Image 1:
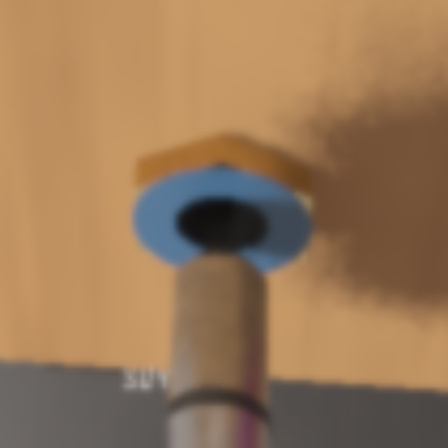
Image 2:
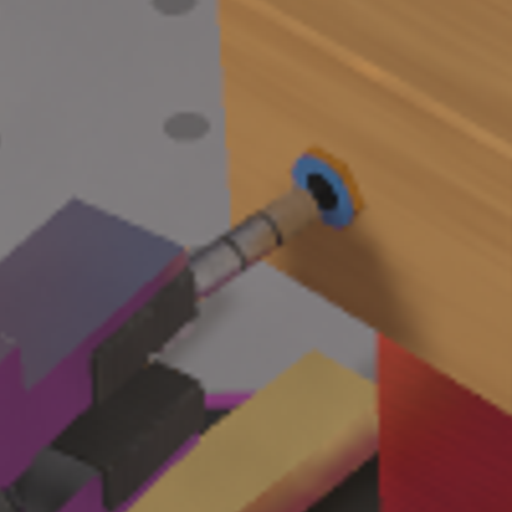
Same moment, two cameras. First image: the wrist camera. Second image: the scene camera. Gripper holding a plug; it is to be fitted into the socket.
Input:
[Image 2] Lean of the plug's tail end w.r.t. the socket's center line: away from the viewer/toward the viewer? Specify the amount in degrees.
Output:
0°

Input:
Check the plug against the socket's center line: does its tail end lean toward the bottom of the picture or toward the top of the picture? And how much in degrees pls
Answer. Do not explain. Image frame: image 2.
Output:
0°

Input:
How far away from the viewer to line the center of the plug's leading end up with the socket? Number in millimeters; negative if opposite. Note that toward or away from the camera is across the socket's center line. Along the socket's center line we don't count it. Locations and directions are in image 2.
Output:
0.1
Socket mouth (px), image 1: (221, 224)
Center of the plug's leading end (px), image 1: (221, 268)
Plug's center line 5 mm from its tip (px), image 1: (219, 346)
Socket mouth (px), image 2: (322, 191)
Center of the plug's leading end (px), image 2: (308, 201)
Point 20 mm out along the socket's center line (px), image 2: (228, 255)
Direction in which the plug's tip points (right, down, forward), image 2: [0.62, -0.51, 0.60]
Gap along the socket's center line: 3.2 mm
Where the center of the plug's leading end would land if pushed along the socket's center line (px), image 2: (323, 192)
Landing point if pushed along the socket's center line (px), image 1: (222, 223)
